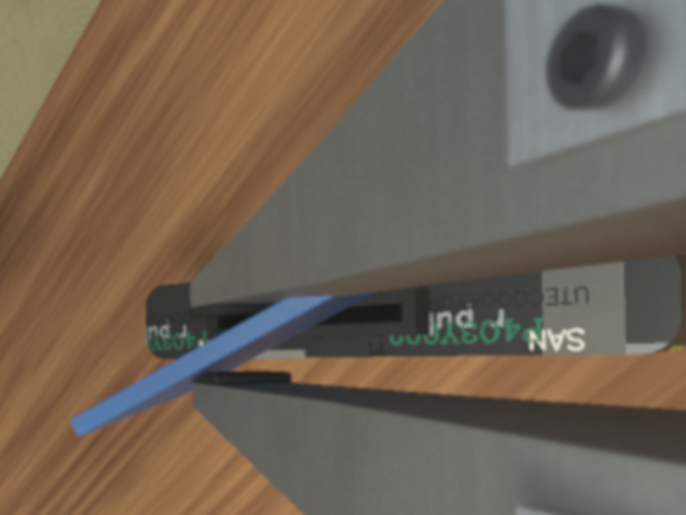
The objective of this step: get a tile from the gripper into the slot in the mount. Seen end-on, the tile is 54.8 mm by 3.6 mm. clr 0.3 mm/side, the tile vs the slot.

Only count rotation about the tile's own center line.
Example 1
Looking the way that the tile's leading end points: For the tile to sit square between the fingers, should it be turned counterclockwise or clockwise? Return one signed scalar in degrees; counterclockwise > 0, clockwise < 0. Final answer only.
-27
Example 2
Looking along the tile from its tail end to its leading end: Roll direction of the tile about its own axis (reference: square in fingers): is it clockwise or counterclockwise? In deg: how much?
Counterclockwise, 27°
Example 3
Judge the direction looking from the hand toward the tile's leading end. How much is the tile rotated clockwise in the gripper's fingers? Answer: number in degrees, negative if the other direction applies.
-27
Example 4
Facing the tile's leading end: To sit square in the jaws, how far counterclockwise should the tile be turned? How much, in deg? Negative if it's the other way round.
27
